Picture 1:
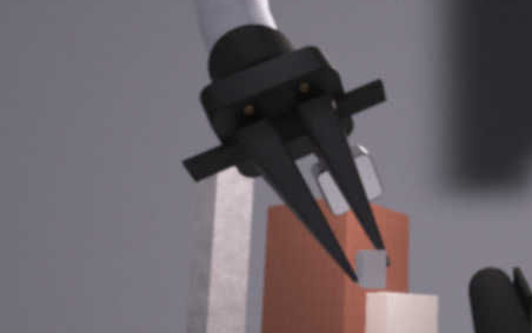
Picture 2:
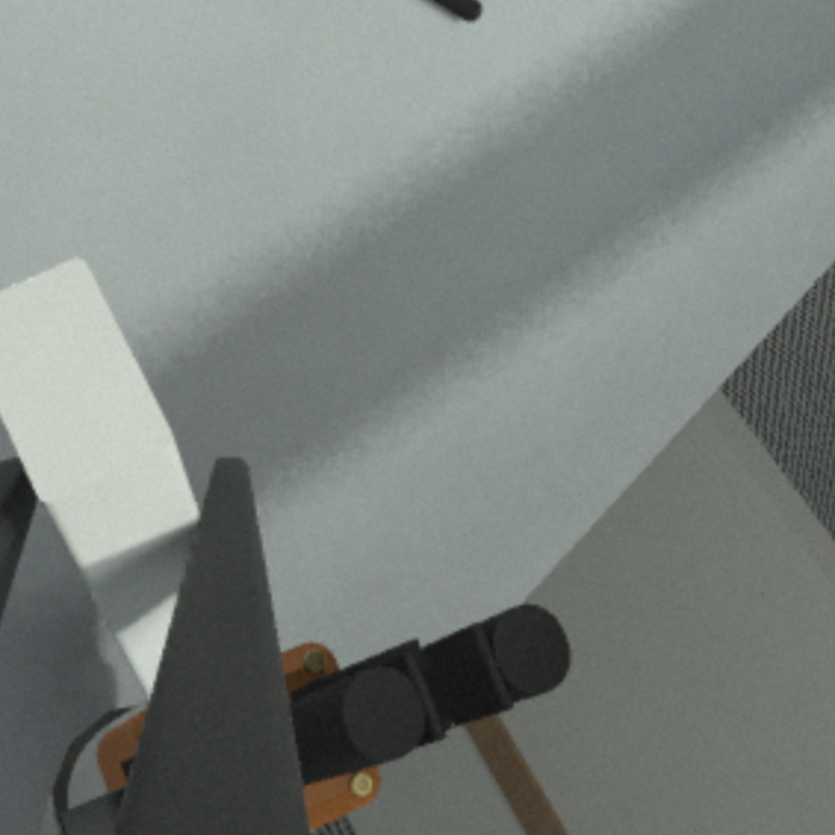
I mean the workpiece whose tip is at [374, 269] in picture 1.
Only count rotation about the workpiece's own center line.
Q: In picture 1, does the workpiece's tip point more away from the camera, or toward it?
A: toward
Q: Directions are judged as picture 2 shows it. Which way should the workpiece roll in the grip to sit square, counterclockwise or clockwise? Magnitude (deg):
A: 29° clockwise
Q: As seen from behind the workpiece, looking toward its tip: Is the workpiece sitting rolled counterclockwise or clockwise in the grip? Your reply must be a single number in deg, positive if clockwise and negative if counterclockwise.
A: -29
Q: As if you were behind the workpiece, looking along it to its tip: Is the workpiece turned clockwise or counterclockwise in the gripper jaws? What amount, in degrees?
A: 29° counterclockwise
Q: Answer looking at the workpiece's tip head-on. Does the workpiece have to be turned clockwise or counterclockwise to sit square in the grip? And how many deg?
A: 29° counterclockwise
